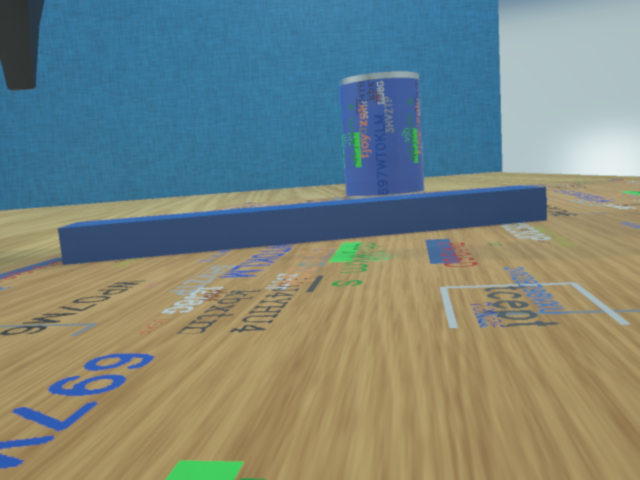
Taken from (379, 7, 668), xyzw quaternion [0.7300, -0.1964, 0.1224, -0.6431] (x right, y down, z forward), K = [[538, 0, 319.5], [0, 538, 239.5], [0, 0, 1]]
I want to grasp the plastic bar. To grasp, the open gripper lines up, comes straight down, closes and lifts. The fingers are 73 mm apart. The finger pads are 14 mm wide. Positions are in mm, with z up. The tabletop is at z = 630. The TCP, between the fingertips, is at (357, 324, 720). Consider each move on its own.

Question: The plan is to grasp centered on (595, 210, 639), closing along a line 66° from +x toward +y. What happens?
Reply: It's held firmly, and lifts cleanly.

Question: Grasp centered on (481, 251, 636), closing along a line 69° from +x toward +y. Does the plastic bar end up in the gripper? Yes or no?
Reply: Yes

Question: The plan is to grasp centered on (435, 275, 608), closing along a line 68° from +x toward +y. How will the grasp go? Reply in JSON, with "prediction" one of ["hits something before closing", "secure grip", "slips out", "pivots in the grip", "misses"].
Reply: {"prediction": "hits something before closing"}

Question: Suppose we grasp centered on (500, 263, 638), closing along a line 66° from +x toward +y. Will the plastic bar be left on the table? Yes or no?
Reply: No

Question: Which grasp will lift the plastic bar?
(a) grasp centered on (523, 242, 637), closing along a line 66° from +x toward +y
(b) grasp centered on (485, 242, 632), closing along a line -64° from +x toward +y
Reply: (a)

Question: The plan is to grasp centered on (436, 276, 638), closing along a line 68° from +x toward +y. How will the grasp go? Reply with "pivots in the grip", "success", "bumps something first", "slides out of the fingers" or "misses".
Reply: success

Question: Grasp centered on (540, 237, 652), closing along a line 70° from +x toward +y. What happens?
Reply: The fingers miss it, and close on air.

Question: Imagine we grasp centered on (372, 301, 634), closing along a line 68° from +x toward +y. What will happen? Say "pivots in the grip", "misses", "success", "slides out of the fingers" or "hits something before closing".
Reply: misses

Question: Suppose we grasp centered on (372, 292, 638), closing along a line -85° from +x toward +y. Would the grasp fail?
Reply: Yes

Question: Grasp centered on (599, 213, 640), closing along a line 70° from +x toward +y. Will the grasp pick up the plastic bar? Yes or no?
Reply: Yes
